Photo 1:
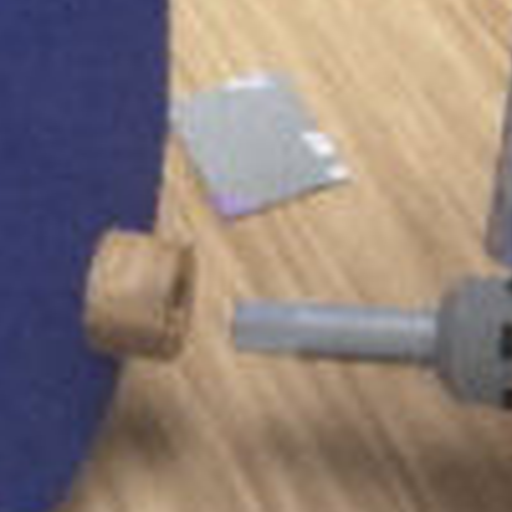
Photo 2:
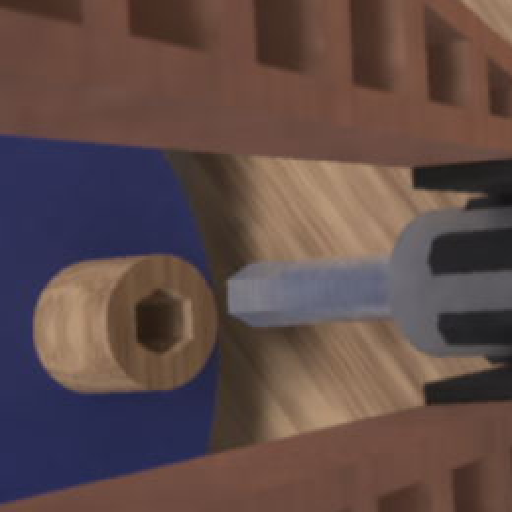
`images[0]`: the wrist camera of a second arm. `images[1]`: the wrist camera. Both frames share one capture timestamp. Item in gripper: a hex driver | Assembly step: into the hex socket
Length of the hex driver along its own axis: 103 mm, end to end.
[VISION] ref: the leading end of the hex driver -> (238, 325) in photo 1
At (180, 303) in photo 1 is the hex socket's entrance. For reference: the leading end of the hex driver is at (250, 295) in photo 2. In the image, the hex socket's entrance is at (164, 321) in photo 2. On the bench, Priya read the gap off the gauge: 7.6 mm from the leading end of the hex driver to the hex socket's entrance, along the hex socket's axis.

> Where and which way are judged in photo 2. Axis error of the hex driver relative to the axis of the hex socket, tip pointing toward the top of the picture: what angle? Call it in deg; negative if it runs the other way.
0
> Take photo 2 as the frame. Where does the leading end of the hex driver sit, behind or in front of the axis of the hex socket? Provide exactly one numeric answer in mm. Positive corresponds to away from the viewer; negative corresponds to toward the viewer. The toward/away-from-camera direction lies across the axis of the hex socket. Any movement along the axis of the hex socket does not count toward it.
6.9
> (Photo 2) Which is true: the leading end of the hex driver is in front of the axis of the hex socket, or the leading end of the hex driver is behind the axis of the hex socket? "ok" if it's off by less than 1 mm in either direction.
behind
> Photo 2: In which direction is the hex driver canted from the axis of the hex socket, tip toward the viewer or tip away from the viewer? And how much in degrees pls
away, 8°
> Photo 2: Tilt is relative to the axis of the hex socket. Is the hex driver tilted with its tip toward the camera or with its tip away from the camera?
It's tilted 8° with its tip away from the camera.
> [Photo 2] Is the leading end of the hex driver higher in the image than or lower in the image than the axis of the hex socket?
higher
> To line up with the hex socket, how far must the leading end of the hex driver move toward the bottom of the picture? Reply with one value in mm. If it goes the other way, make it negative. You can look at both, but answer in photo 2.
2.8
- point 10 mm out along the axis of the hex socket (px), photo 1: (247, 313)
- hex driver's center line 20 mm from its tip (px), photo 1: (369, 333)
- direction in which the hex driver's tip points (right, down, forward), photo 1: [-0.94, -0.02, 0.35]
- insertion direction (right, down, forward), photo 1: [-0.96, -0.12, 0.25]
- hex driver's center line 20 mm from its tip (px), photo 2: (360, 288)
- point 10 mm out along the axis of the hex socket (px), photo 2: (226, 317)
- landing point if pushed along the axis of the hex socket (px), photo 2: (204, 298)
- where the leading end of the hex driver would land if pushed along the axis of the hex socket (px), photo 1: (188, 317)
